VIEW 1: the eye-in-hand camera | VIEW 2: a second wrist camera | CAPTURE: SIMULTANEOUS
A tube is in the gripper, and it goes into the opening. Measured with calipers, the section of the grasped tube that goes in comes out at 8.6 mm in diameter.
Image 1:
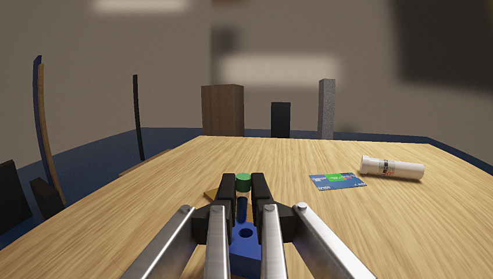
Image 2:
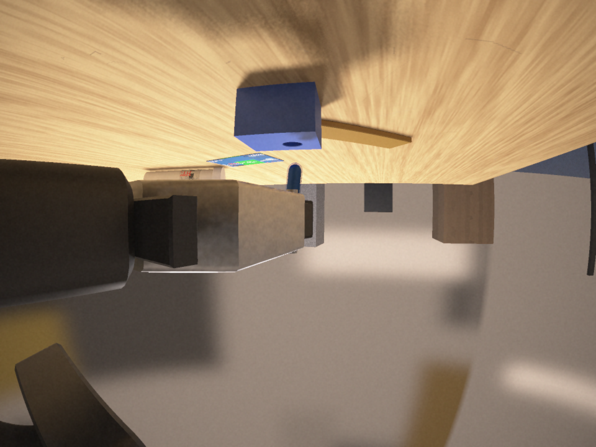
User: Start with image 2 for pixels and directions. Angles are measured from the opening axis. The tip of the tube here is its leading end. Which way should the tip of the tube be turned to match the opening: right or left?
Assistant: Left

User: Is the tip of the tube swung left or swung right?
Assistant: It's swung right.

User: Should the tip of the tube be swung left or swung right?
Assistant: It should be swung left.

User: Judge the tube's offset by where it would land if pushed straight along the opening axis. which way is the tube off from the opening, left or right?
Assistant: right

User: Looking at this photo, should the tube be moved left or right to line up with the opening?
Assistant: It should be moved left.

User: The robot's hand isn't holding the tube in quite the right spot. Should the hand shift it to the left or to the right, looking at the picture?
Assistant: It should shift it to the left.

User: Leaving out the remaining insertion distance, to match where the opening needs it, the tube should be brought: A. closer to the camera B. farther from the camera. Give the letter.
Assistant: B

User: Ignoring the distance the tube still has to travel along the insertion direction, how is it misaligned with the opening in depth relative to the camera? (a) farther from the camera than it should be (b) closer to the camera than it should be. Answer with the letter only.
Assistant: b
